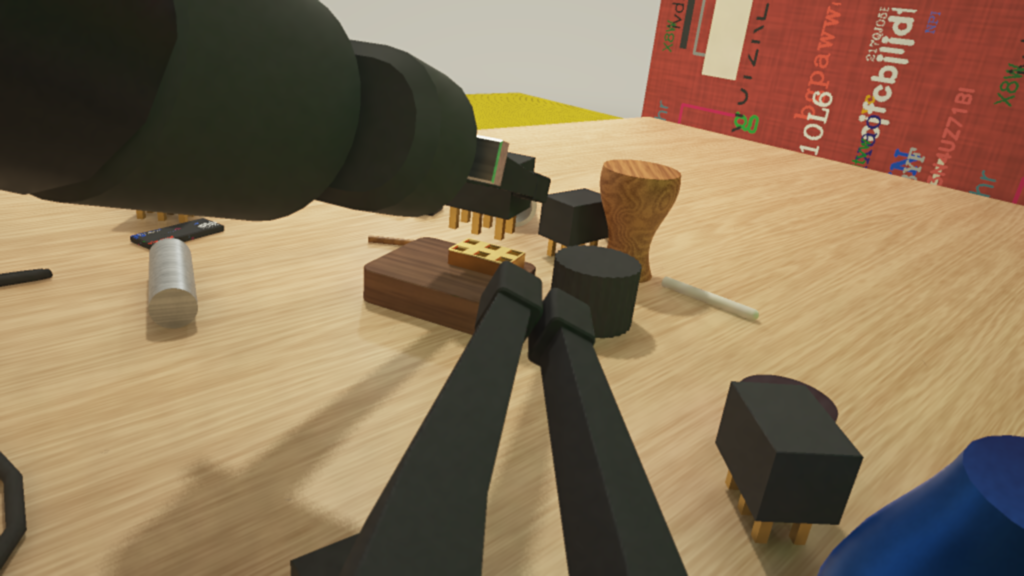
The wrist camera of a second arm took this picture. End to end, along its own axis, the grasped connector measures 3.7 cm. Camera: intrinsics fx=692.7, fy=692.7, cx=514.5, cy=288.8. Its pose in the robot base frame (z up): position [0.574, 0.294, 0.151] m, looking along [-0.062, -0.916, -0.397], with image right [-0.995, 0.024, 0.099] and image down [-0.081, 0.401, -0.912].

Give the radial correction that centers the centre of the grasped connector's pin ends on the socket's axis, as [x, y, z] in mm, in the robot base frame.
[-3.6, -6.9, 0.0]

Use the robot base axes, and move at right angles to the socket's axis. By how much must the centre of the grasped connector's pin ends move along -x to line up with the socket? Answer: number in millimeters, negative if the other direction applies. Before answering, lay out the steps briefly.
Move right ≈ 3.6 mm, along [-1.00, 0.01, 0.00]
Move to the far side ≈ 7.0 mm, along [-0.01, -1.00, 0.00]
x: 3.6 × -1.0 + 7.0 × -0.01 = -3.7 mm
Final answer: 3.7

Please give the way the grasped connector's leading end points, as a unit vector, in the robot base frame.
[0.00, 0.00, -1.00]

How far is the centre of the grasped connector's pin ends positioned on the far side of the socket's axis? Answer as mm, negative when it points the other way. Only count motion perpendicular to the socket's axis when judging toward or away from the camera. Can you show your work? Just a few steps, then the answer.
Leading end at [481, 230], socket at [487, 250]
Gap along the axis ≈ 12.8 mm
Pushed straight in, it lands at [479, 254]
Its miss has a component of 5.0 px to the near side
Scale that way ≈ 0.72 px/mm
Offset = 5.0 / 0.72 = 6.9 mm
Final answer: -6.9

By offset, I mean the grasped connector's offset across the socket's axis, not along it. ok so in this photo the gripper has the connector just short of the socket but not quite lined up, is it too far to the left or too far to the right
too far to the left

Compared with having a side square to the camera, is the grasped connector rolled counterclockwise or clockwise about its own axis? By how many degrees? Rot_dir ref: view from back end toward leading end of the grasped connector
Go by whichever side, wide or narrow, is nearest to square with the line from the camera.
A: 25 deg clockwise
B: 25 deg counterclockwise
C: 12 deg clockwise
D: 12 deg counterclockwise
A
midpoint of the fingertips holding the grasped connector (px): [491, 178]
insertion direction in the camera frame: [-0.10, 0.91, 0.40]
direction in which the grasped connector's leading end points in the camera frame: [-0.10, 0.91, 0.40]
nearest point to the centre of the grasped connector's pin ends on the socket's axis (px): [489, 226]
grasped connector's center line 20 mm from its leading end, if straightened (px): [485, 189]
